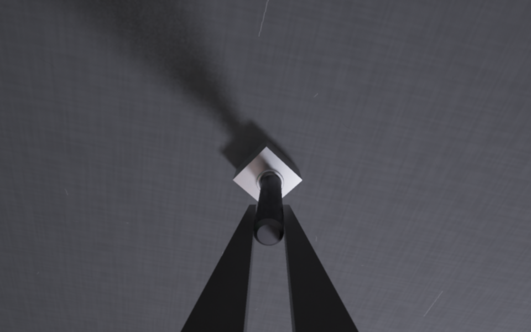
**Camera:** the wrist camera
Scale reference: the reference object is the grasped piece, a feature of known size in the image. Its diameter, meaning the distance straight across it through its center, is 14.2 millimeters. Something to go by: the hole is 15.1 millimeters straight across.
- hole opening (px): (270, 183)
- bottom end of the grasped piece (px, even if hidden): (271, 183)
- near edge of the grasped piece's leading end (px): (271, 176)
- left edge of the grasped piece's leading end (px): (264, 183)
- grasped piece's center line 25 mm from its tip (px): (270, 197)
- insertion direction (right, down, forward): [0.01, -0.37, 0.93]
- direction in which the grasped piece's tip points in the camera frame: [0.04, -0.28, 0.96]
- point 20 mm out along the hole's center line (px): (270, 196)
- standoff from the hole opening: 0.6 mm
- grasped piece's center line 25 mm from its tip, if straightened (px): (271, 201)

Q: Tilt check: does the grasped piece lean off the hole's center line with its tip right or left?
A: right

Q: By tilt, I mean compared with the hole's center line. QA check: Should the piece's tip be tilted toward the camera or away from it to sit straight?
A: The tip should be tilted 5° toward the camera.
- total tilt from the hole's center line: 5°
